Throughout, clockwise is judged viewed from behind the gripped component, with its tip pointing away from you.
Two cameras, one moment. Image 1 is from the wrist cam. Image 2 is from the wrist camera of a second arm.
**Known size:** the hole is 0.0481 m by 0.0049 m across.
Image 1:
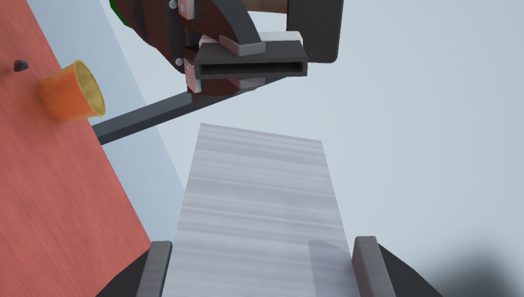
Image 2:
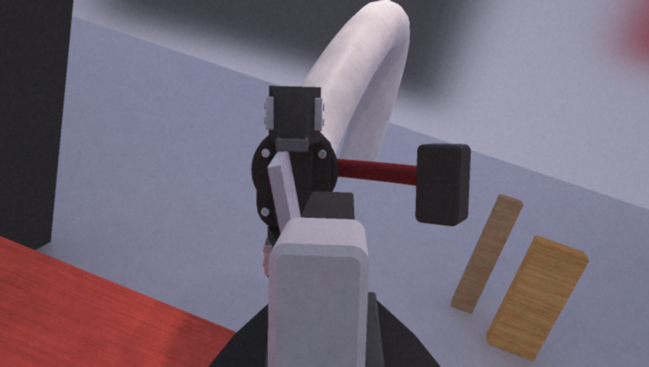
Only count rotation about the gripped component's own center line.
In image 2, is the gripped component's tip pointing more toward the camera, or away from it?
Toward
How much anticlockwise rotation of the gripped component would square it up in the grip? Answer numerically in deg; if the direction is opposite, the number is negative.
+12
